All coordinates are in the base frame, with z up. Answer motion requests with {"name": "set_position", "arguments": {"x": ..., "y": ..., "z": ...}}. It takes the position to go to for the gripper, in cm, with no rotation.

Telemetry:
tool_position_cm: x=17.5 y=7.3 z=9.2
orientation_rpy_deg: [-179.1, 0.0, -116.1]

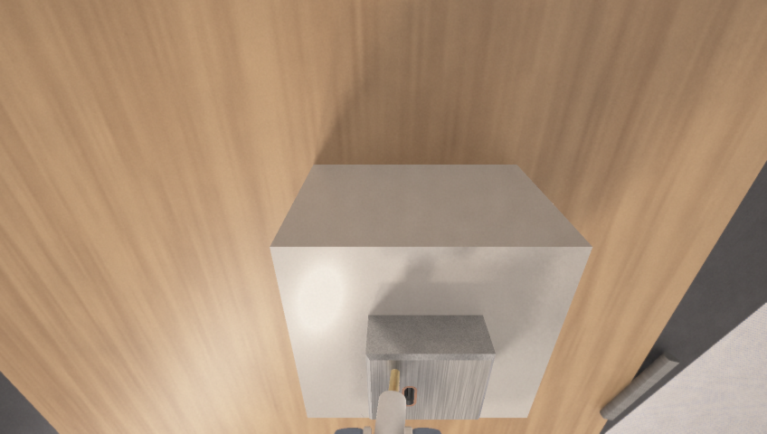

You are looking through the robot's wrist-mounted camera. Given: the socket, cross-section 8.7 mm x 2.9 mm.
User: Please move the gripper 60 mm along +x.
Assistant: {"name": "set_position", "arguments": {"x": 23.5, "y": 7.3, "z": 9.2}}
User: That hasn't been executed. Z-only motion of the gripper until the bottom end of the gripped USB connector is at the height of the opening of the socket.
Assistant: {"name": "set_position", "arguments": {"x": 17.5, "y": 7.3, "z": 9.1}}
